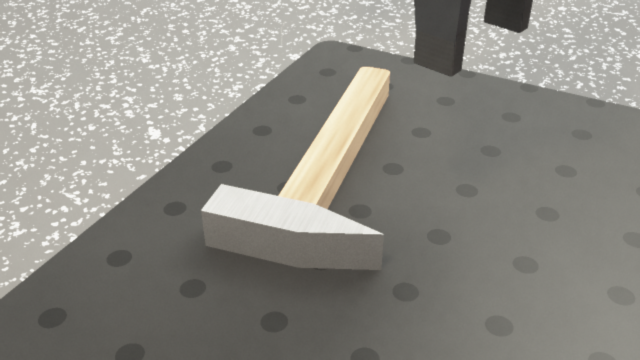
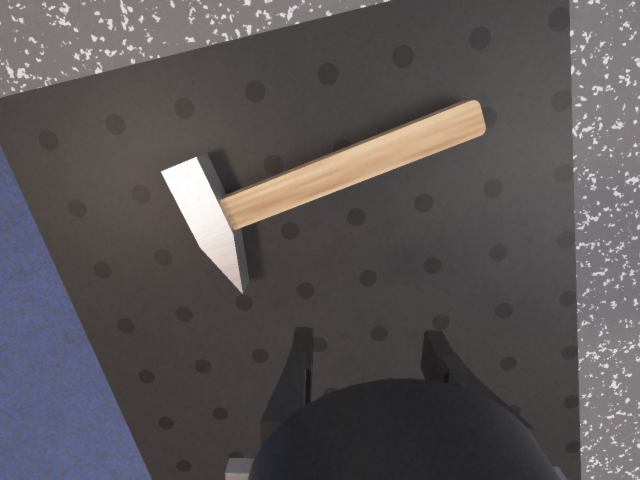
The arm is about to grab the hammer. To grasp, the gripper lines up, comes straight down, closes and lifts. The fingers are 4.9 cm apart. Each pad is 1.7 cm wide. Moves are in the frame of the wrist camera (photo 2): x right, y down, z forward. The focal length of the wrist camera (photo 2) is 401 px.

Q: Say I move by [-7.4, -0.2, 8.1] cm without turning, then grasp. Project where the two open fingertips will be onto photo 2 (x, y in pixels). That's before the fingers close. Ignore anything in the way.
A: [202, 310] and [277, 312]

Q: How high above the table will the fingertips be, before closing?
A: 0.9 cm

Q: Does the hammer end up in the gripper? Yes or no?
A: No

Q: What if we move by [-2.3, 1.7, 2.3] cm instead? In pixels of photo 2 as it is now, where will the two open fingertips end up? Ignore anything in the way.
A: [268, 368] and [364, 370]

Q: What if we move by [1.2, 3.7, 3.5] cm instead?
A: [337, 397] and [428, 399]
